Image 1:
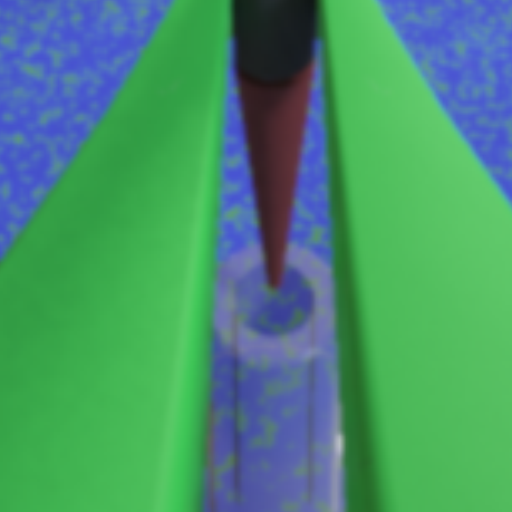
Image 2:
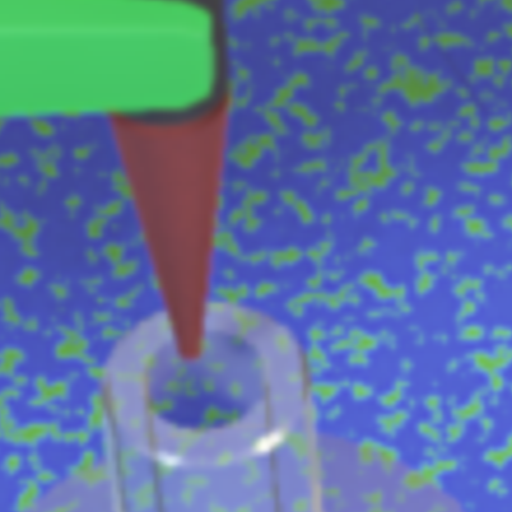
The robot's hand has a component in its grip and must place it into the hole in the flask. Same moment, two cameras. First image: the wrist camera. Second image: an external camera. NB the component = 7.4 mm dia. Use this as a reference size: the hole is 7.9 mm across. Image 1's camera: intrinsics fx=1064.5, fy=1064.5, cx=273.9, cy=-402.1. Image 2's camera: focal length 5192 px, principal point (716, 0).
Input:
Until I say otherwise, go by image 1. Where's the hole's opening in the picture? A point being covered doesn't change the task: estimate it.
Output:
(273, 298)

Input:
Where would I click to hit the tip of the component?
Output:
(274, 282)

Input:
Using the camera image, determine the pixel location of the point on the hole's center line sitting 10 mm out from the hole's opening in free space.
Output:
(274, 213)

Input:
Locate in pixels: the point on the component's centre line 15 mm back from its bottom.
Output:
(274, 149)

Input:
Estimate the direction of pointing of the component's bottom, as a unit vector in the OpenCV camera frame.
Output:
[0.00, 0.97, 0.25]

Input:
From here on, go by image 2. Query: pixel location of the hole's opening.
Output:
(204, 379)

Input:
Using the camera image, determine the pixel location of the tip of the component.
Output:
(190, 352)

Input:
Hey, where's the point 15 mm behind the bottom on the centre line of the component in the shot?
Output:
(176, 195)

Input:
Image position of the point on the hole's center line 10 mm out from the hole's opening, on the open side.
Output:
(193, 277)

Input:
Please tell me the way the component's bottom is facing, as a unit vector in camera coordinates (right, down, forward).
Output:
[-0.02, 0.67, 0.74]

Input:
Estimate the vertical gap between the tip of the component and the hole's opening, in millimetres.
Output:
2.7

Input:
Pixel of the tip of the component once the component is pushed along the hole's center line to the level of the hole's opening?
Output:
(193, 379)

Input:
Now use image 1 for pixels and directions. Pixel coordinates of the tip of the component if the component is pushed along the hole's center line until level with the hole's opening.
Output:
(274, 305)

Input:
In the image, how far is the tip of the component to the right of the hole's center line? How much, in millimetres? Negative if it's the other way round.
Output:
0.0

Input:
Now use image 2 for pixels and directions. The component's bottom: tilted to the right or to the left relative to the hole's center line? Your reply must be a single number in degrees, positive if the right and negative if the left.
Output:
-0.9
